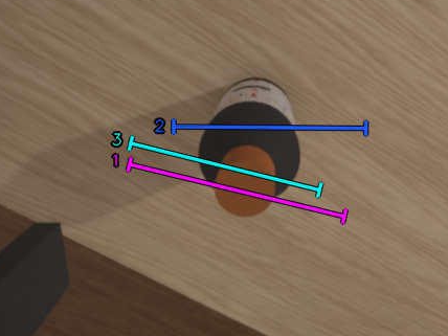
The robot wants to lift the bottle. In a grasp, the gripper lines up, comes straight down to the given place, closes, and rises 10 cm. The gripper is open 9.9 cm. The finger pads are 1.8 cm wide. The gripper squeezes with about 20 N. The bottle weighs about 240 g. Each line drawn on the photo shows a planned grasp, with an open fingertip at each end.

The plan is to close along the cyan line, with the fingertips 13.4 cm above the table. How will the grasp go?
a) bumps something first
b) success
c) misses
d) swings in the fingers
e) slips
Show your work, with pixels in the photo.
Open fingertips: [130, 143] and [319, 190]
Way in: clear.
The fingers overlap it by 2.5 cm from their tips.
Width at the pads: 3.1 cm
Once gripped, the pads press on it head-on.
Weight: about 240 g
Center of mass: [252, 135], 0.1 cm horizontally from the middle of where it's gripped
The pads can hold that.
Answer: b
